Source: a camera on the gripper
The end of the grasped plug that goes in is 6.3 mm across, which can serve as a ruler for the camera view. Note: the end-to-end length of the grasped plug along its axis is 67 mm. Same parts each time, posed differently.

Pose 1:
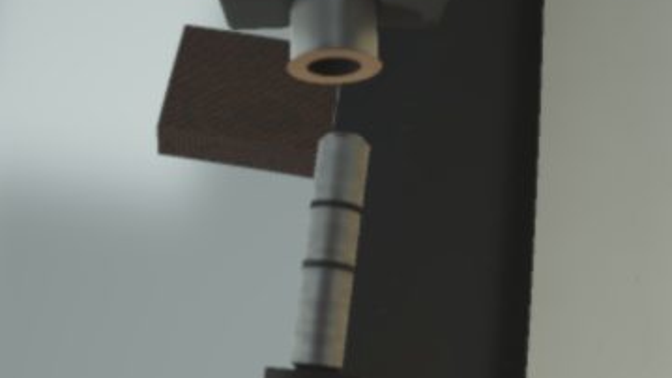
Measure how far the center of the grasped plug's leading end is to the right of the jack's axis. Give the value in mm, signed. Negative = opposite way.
1.3
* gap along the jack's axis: 9.5 mm

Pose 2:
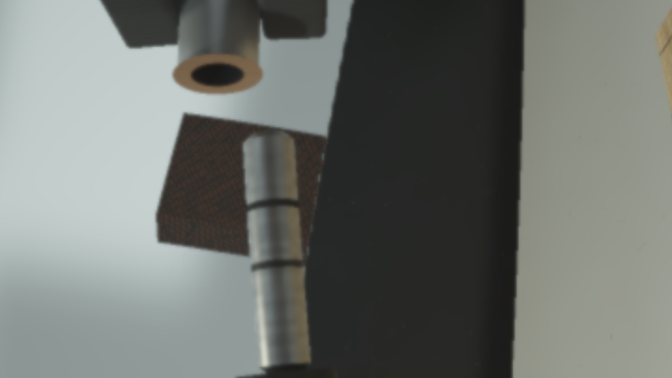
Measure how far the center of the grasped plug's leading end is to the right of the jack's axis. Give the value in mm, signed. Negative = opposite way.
6.7
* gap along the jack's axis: 10.3 mm

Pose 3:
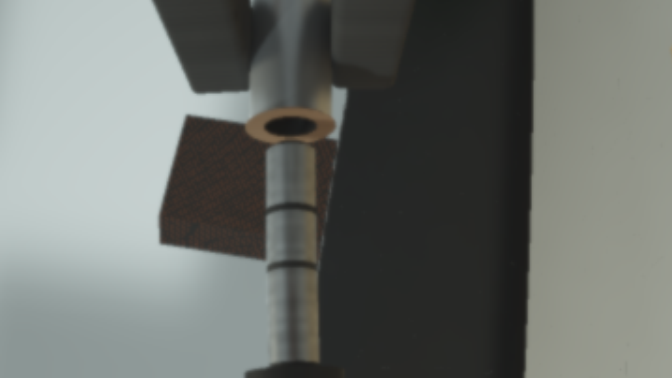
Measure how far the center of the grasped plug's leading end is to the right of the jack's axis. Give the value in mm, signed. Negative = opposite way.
0.0
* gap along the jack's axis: 2.8 mm

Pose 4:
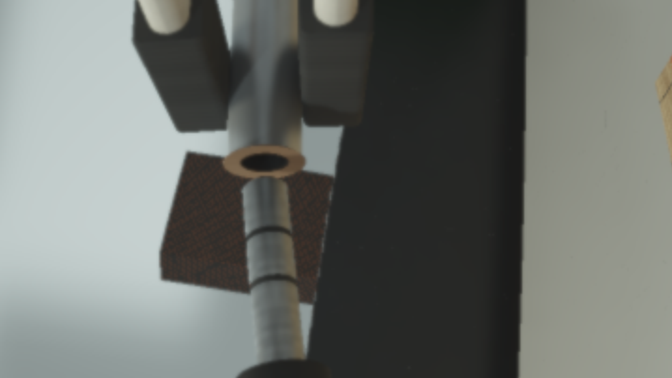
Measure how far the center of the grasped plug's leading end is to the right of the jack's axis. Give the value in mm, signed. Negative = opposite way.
0.0
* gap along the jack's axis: 3.5 mm

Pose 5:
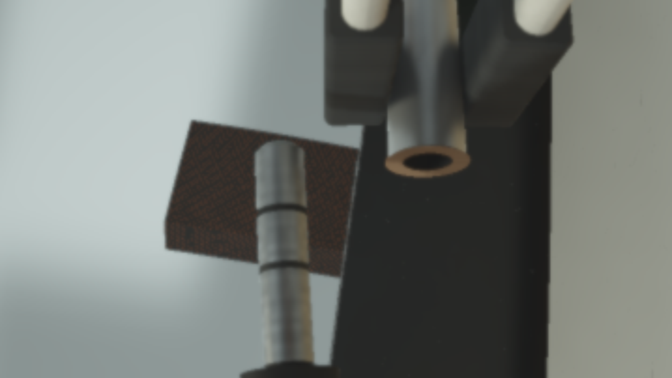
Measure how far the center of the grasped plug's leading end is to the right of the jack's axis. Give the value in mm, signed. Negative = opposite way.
-20.1
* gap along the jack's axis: 0.7 mm

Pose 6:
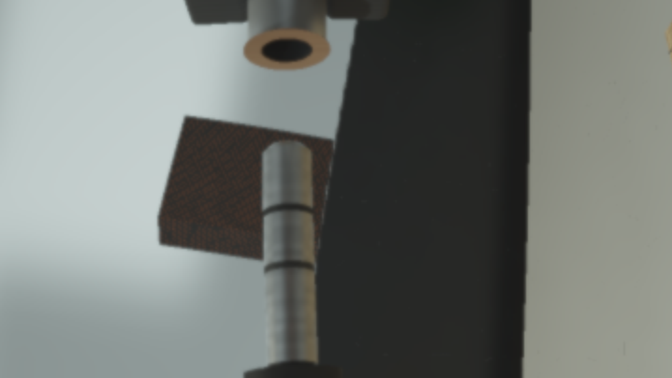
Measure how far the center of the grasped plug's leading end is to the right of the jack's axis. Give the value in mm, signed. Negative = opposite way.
0.1
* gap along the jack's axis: 14.8 mm
